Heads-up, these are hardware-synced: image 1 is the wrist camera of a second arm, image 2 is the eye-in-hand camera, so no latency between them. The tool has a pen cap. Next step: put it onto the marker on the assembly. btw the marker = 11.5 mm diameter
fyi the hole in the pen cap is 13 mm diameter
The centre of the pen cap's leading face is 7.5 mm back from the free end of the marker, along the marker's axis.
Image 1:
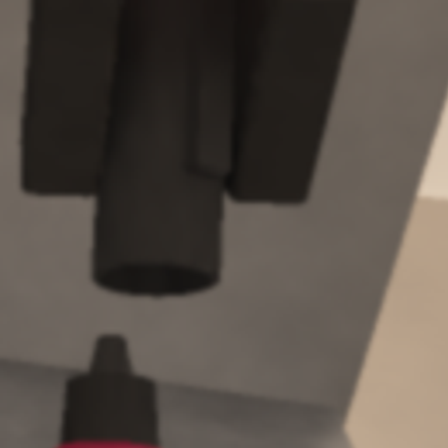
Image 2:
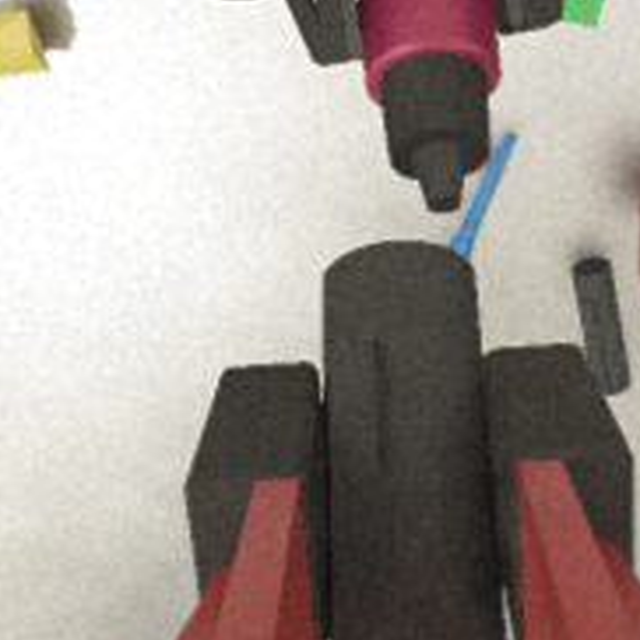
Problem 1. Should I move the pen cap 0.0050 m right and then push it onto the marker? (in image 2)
No. Tilt the pen cap's back end 5° farther from the camera, pivoting on its leading end. Then make that move, and slide it straight on.
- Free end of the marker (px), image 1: [111, 338]
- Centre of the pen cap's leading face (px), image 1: [154, 281]
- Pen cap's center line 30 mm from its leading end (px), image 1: [165, 46]
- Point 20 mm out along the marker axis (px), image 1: [114, 183]
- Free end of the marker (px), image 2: [443, 206]
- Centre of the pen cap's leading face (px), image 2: [398, 279]
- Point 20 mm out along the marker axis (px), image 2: [460, 396]
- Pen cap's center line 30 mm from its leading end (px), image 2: [414, 581]
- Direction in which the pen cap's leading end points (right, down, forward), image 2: [-0.04, -0.90, 0.42]
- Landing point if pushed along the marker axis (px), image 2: [393, 210]
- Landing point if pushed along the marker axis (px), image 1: [154, 341]

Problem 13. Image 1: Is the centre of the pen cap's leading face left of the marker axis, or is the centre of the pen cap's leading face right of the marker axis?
Right

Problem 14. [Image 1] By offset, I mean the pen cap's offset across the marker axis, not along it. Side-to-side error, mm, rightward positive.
4.9 mm
